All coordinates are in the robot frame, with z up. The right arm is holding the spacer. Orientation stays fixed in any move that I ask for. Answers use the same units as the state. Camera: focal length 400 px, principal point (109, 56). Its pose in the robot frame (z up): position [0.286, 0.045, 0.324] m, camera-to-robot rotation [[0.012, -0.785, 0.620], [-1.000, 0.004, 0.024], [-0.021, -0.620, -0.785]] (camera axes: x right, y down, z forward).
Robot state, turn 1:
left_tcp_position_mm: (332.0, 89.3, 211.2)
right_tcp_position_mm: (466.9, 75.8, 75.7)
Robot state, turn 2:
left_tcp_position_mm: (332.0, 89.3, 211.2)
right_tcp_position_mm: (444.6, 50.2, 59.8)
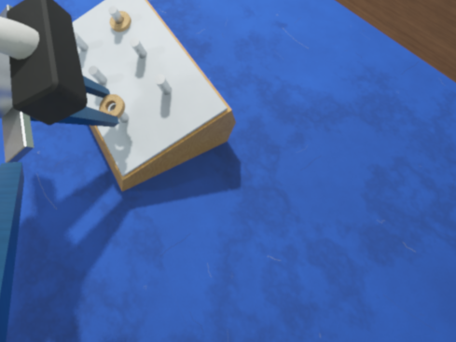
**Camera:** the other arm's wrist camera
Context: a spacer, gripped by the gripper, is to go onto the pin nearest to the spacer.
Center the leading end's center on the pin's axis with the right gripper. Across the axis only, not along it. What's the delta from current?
(0.0, -0.2, 0.1)
